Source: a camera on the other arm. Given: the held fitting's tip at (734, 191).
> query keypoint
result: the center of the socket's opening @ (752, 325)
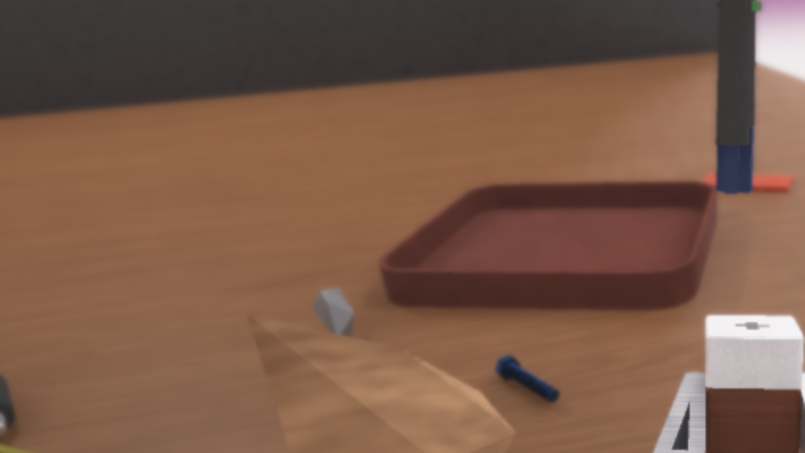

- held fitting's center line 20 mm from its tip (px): (736, 80)
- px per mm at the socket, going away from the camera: 1.2
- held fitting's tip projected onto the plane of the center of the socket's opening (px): (731, 325)
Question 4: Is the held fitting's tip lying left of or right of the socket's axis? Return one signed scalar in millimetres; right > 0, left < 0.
-4.0
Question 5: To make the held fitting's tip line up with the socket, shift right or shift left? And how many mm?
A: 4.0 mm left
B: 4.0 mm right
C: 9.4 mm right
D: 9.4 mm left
B
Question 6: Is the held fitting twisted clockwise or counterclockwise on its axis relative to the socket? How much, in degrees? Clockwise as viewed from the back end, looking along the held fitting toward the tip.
15 degrees clockwise
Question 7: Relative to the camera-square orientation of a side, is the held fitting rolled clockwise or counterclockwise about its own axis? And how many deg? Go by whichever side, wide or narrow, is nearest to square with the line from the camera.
13 degrees clockwise
